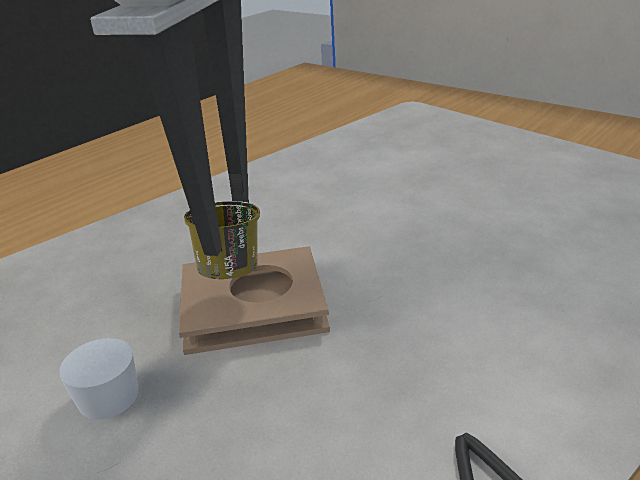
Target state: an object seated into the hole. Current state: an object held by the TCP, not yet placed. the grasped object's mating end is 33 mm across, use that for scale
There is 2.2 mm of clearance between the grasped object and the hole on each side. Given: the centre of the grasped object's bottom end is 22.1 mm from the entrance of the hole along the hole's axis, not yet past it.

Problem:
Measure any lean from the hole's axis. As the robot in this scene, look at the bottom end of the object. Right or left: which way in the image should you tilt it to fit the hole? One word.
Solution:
right

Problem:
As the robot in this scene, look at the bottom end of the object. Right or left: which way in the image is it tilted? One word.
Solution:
left

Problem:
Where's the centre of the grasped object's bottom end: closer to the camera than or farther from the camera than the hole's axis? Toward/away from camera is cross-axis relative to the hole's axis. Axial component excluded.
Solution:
Closer

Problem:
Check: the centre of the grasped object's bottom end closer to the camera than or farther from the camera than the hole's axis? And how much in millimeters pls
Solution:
10.1 mm closer

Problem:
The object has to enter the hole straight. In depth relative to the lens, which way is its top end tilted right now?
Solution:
Away from the lens

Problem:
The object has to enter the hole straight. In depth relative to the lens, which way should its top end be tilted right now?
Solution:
Toward the lens
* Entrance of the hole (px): [261, 282]
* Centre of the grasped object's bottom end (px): [227, 265]
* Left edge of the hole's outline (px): [229, 288]
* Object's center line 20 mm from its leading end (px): [224, 231]
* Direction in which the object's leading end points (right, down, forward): [0.02, 0.92, 0.40]
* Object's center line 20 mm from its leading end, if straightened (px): [221, 234]
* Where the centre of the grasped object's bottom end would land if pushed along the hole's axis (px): [232, 297]
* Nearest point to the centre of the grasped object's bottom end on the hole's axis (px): [256, 251]
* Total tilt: 8°
